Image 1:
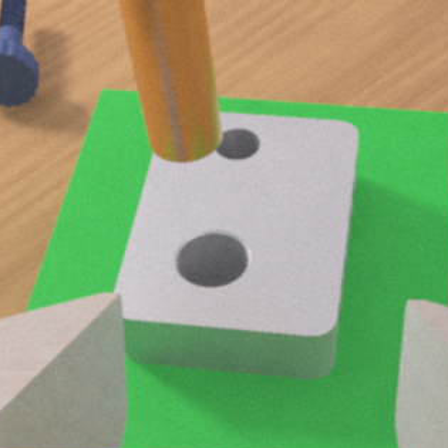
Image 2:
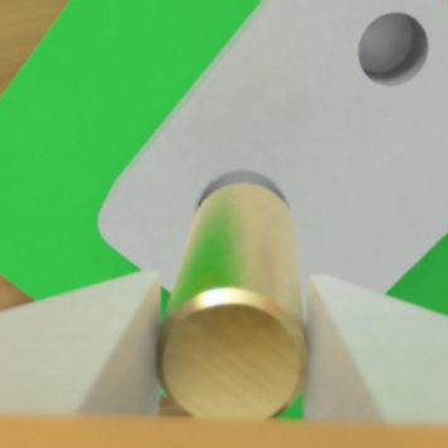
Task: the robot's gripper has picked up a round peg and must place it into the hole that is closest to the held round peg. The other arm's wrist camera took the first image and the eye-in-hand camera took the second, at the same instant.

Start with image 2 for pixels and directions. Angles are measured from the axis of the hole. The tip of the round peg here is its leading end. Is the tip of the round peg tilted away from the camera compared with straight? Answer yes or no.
yes
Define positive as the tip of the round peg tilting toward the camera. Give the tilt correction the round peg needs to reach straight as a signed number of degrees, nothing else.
3
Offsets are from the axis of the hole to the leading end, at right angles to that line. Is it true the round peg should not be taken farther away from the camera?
No
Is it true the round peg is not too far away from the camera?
Yes
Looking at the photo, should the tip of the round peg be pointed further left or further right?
It should be pointed further left.
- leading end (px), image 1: [186, 141]
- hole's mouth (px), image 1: [212, 258]
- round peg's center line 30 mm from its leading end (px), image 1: [169, 44]
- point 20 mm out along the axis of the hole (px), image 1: [207, 210]
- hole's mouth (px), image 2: [241, 218]
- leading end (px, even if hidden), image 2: [243, 233]
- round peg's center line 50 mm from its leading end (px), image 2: [234, 329]
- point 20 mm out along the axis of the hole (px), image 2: [241, 246]
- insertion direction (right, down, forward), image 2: [0.01, -0.46, 0.89]
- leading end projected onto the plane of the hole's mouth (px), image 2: [243, 181]
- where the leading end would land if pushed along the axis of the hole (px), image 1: [198, 239]
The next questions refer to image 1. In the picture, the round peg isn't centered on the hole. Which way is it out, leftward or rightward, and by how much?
Leftward, 3.7 mm
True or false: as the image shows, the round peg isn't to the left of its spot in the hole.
False
